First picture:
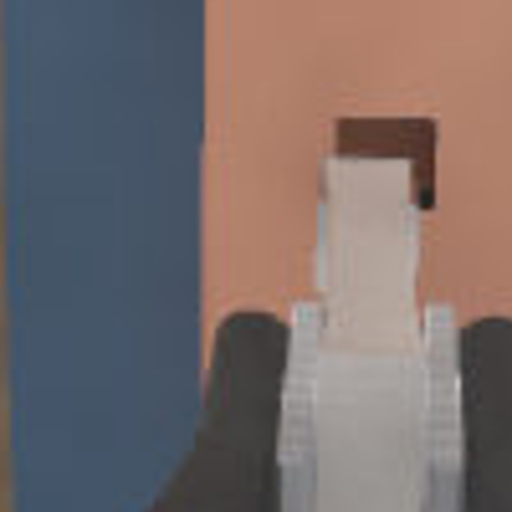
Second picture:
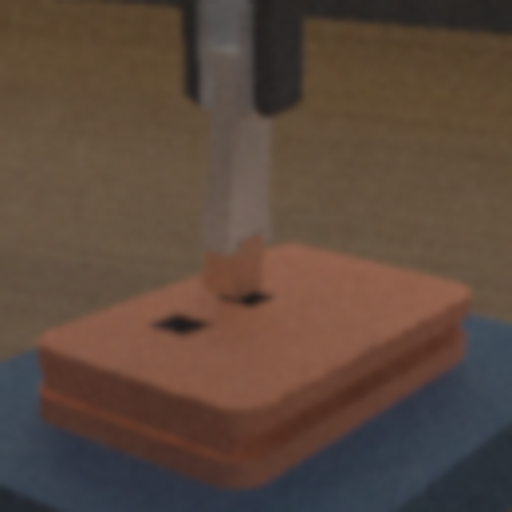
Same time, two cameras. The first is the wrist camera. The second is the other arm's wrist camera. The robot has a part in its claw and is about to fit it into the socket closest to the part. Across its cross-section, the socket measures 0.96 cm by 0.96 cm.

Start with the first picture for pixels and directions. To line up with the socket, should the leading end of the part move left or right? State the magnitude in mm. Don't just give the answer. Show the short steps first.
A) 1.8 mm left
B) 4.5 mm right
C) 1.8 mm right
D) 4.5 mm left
Tip at (365, 198), socket at (385, 164)
Gap along the axis ≈ 2.2 mm
Pushed straight in, it lands at (365, 190)
Its miss has a component of 18.5 px left
Scale that way ≈ 10.22 px/mm
Offset = 18.5 / 10.22 = 1.8 mm
Answer: C
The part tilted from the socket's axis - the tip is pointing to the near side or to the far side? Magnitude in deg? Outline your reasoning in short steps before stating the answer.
Tip at (365, 198)
50 mm back along its center line: (370, 432)
If it were straight, that would be at (353, 437)
The difference has a component of 5.4 px to the near side
At about 11.73 px/mm, that's 5.4 / 11.73 = 0.5 mm
Its rear end leans asin(0.5 / 50) = 1° that way, so its tip points to the far side
Answer: 1° to the far side
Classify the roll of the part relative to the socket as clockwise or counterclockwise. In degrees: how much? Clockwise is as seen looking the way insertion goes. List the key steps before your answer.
Across its tip, its midline runs from (321, 197) to (409, 199)
Matched to the socket, that would run from (321, 197) to (409, 199)
So it's rolled about 0°
Answer: 0°
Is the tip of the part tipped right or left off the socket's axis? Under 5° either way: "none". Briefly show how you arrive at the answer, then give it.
Tip at (365, 198)
50 mm back along its center line: (370, 432)
If it were straight, that would be at (353, 437)
The difference has a component of 15.9 px right
At about 14.13 px/mm, that's 15.9 / 14.13 = 1.1 mm
Its rear end leans asin(1.1 / 50) = 1° that way, so its tip points left
Answer: none
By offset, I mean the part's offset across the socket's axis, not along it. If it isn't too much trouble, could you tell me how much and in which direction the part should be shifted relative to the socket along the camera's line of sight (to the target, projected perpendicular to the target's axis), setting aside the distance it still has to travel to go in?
2.9 mm toward the camera
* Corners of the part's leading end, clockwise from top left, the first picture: (322, 156), (411, 158), (408, 238), (320, 237)
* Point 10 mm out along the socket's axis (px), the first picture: (384, 200)
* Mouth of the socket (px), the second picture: (246, 297)
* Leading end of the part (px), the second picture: (232, 289)
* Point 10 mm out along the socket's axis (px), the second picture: (248, 253)
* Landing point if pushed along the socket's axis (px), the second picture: (231, 298)
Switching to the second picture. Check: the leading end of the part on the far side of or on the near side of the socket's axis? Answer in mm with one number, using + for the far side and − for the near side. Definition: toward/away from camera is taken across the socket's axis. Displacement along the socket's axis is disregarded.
-1.3
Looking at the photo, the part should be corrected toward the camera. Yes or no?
No
